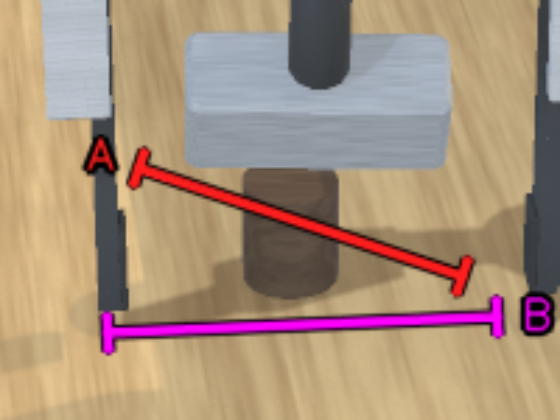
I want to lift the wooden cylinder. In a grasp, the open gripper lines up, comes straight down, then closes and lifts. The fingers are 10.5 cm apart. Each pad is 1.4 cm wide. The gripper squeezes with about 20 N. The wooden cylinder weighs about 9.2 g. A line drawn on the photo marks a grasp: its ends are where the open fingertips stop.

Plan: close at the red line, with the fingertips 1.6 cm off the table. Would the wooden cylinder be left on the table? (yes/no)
no
